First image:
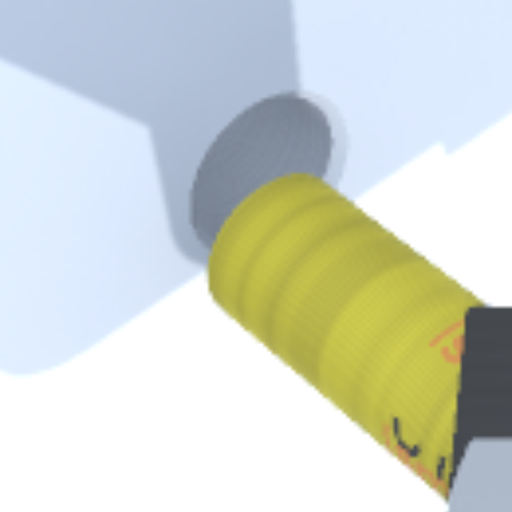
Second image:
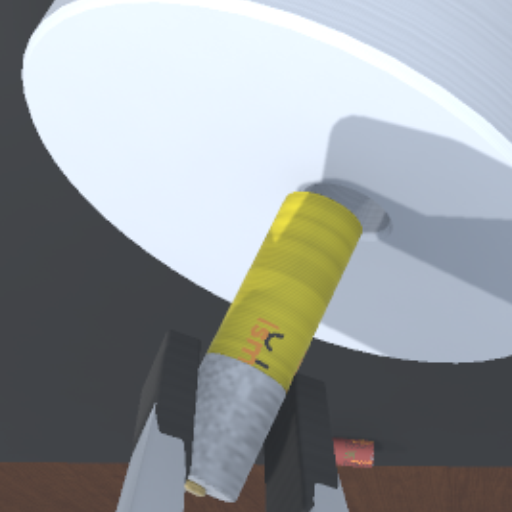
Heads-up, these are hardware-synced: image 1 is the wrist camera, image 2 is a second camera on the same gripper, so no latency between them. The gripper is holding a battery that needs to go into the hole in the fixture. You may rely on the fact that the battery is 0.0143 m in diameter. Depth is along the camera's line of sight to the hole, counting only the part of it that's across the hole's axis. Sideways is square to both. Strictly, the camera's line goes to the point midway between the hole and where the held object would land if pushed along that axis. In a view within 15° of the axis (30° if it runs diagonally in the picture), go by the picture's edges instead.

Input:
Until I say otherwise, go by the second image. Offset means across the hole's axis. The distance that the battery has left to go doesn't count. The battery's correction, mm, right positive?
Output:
3.4 mm
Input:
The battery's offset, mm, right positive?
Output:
-3.4 mm
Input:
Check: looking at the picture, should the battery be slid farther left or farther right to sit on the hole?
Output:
Farther right
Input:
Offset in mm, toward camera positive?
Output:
3.2 mm
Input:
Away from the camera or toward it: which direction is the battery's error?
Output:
Toward the camera.
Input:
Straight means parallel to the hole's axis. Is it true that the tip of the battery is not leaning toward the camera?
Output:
No
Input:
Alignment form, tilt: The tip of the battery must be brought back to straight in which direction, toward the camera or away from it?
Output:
The tip must be brought back 2° away from the camera.
